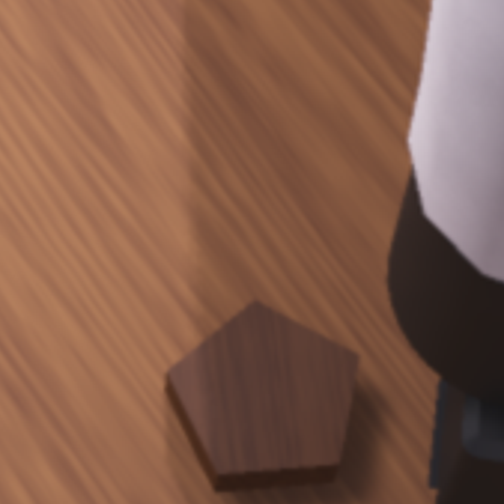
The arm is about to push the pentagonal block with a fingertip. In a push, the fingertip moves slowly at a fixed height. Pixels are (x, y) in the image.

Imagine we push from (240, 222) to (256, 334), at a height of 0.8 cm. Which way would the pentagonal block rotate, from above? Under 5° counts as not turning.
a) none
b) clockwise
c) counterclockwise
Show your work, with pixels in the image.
In the image, it goes mostly down.
The center of mass is at (265, 402).
The push's line passes through the center of mass.
Pushing down, through the center of mass, slides it with almost no turn.
Answer: a
